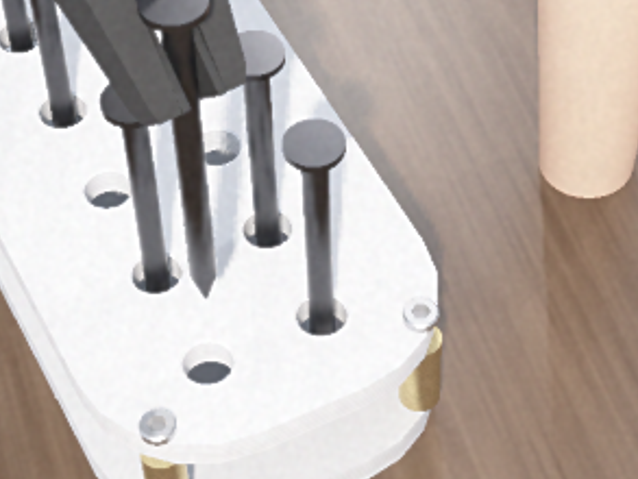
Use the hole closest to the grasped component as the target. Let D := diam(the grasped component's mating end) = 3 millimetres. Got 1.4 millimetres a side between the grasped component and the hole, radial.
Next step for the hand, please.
It's lined up and straight, so push it straight in.
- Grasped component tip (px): [206, 298]
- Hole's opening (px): [207, 361]
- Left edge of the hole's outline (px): [182, 365]
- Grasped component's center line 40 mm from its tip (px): [177, 39]
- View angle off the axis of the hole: 35.2°
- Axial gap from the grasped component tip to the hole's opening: 11 mm
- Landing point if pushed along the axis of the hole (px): [213, 357]
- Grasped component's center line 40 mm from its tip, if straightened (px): [175, 40]
